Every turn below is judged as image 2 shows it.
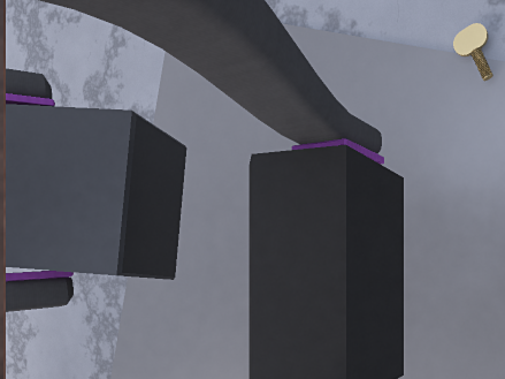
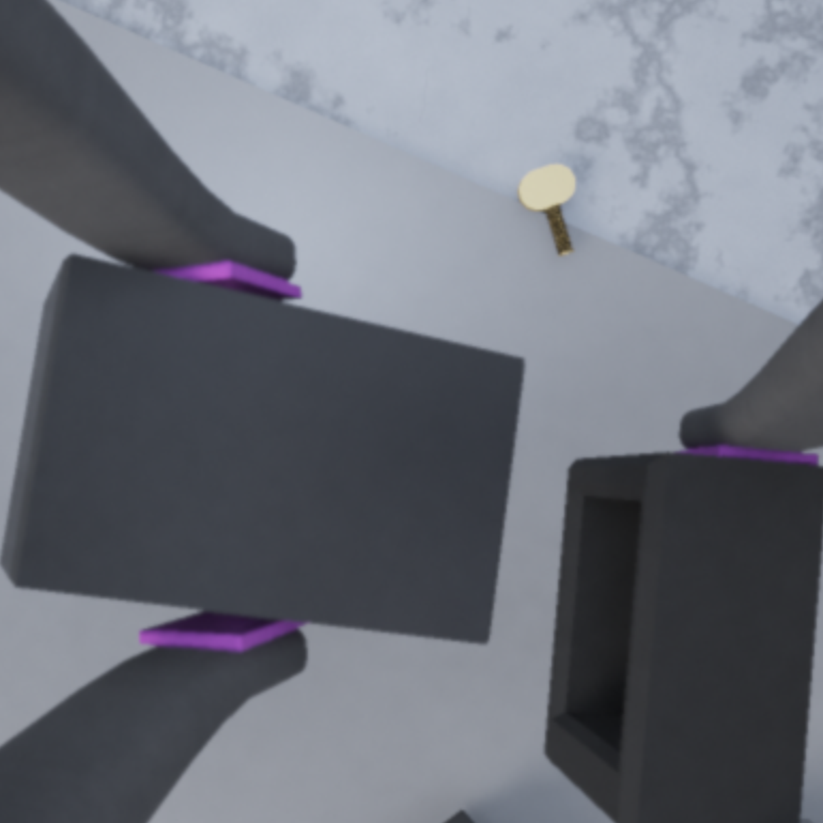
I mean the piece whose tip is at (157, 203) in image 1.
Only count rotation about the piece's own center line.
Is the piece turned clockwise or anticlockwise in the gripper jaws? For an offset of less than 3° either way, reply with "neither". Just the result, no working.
neither
